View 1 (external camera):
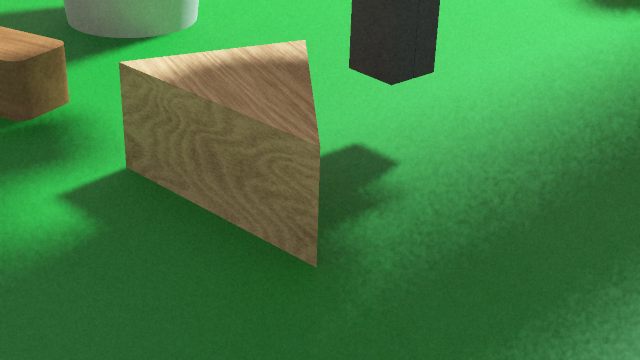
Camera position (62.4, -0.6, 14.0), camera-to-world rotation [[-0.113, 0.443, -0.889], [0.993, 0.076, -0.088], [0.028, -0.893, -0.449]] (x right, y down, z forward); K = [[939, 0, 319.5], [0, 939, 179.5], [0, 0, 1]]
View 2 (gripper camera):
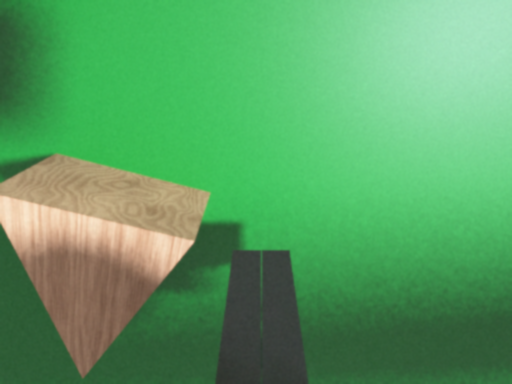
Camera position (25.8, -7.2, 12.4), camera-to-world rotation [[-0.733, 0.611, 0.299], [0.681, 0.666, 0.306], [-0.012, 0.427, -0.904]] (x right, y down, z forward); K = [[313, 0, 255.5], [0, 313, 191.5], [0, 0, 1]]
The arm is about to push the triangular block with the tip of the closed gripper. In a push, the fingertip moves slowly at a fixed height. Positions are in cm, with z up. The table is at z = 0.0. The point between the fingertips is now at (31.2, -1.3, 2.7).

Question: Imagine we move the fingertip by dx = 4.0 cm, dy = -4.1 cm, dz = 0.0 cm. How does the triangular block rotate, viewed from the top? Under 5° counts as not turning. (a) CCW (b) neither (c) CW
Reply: a

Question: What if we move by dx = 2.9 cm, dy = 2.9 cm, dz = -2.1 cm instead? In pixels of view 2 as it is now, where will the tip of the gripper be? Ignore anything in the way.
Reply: (258, 308)

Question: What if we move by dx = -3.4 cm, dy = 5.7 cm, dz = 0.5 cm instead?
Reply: (422, 320)

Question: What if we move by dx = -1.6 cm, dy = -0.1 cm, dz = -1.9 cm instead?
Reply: (286, 221)

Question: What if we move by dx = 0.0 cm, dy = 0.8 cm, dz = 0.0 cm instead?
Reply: (274, 283)

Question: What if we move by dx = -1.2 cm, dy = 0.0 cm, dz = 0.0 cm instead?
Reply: (284, 255)

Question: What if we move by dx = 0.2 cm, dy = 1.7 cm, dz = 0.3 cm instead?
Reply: (285, 305)
